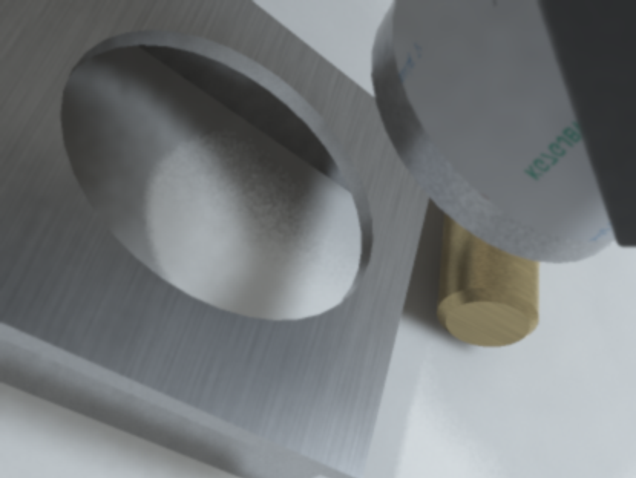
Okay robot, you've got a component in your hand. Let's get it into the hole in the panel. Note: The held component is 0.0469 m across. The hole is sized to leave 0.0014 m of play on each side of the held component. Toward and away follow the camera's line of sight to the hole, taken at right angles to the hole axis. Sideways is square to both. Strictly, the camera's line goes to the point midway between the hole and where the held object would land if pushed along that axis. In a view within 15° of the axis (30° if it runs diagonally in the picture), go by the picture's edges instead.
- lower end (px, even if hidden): [510, 130]
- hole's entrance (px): [238, 176]
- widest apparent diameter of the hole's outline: 358 px
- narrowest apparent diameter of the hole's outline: 229 px
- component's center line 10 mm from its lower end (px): [544, 93]
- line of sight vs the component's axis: 47.3 degrees
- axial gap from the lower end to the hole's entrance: 36.9 mm
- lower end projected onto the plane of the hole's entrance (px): [378, 235]

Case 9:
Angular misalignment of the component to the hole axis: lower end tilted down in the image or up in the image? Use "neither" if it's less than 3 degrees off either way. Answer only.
down

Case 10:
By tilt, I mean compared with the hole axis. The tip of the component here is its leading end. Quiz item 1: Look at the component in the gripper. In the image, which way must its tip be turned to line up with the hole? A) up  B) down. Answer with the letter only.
A

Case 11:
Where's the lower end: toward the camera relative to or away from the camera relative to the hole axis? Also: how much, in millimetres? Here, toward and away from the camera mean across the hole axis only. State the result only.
away, 14.6 mm

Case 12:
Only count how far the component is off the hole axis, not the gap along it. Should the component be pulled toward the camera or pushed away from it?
pulled

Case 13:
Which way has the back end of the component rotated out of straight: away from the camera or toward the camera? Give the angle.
Toward the camera, 9.6°
